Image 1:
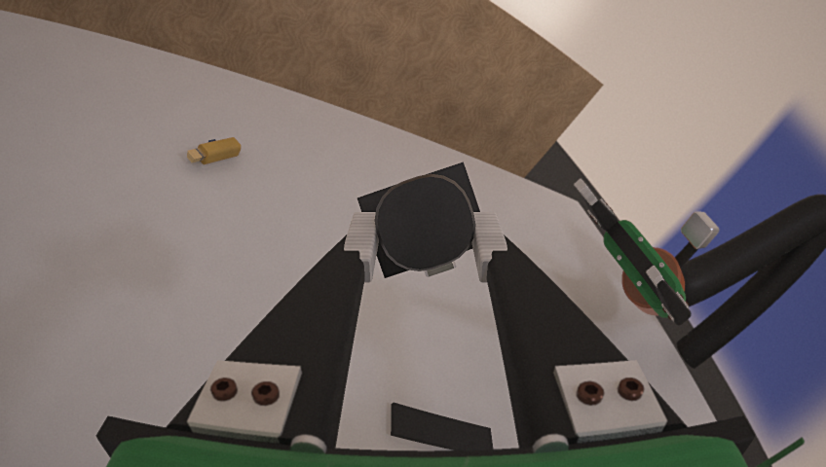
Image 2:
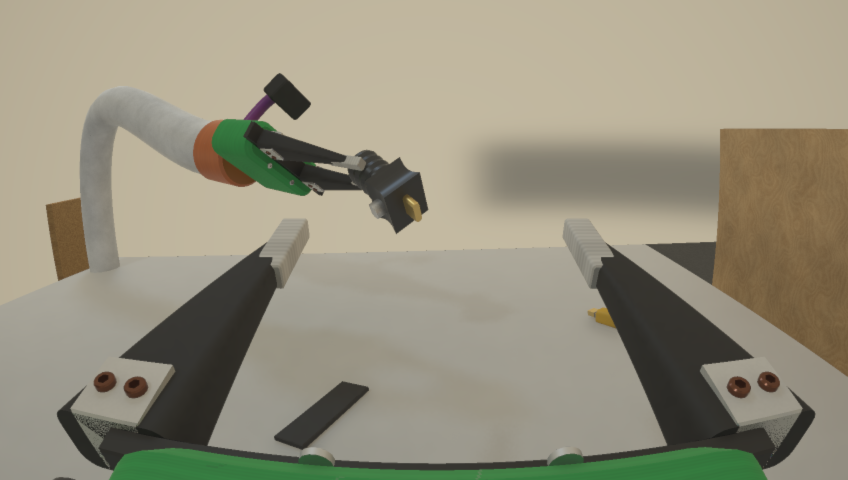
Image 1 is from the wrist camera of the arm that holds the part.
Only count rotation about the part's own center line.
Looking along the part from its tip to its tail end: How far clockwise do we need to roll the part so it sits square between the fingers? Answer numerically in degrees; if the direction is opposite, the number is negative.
-19
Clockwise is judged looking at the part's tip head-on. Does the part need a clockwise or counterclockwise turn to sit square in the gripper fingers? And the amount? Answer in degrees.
Counterclockwise, 19°
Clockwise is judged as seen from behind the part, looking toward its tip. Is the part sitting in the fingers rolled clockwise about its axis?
No
